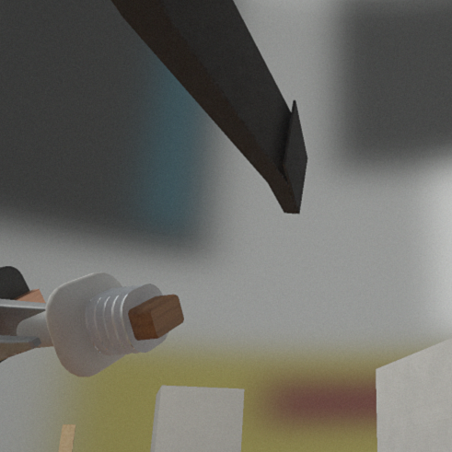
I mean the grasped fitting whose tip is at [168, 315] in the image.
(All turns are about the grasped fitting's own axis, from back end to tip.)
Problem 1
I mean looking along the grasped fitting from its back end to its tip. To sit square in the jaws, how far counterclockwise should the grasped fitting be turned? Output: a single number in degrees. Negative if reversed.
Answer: -7

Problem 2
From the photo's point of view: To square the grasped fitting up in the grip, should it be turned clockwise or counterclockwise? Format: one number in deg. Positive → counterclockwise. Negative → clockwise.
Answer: 7
